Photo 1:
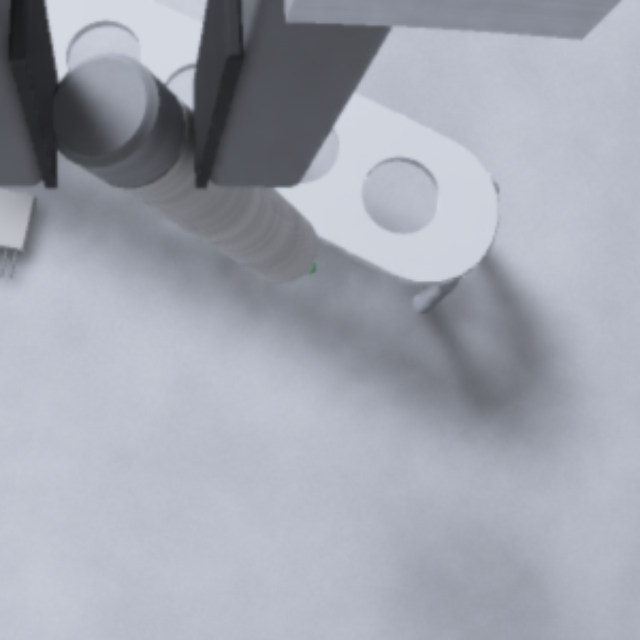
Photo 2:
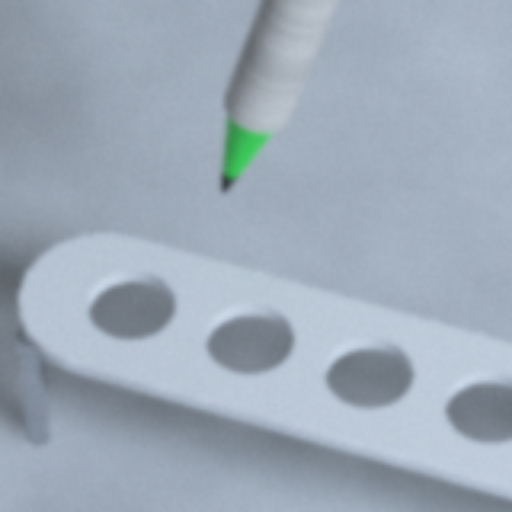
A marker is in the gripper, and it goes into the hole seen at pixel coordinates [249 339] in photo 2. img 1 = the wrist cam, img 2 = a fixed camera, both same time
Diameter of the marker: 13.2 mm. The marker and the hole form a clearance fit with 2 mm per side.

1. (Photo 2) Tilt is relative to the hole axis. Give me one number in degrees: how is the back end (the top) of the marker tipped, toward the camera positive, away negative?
-2.3°
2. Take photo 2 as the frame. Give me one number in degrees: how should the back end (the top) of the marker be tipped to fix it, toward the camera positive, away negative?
+2.3°
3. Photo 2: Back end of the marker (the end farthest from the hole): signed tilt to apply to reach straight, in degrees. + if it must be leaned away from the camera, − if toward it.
-2.3°
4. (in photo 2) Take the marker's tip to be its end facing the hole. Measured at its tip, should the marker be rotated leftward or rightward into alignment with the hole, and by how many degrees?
Rightward, 15.9°
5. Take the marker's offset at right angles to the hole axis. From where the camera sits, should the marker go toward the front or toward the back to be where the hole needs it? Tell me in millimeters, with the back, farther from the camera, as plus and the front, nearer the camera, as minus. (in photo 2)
-29.2 mm
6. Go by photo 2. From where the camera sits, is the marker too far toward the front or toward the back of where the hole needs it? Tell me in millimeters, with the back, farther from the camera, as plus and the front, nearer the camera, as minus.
+29.2 mm
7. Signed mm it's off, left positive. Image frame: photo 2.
4.6 mm
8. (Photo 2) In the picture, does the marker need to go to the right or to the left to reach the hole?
It needs to go to the right.
